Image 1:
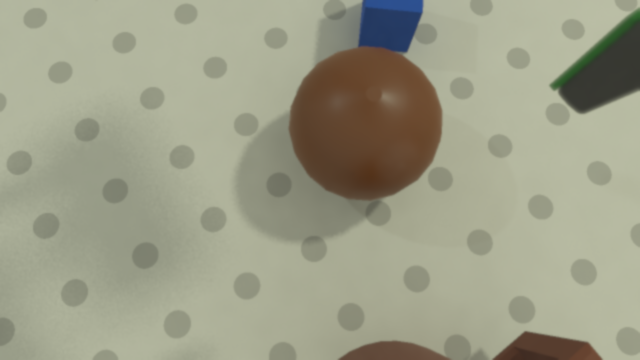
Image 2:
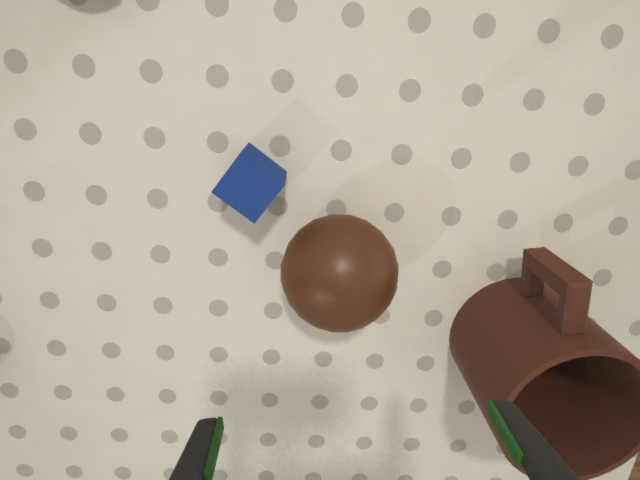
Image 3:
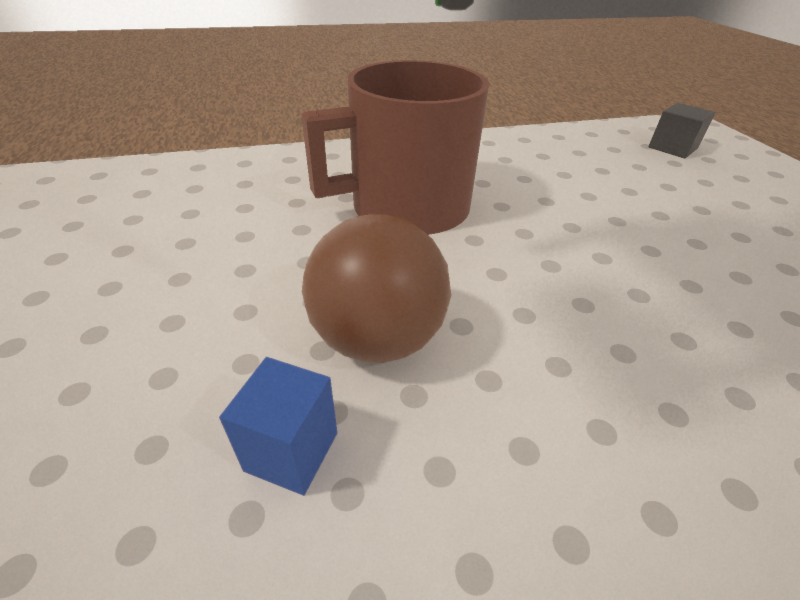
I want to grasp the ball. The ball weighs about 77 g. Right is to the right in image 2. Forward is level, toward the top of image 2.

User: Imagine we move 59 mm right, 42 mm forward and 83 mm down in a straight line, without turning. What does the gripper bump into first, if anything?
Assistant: Nothing
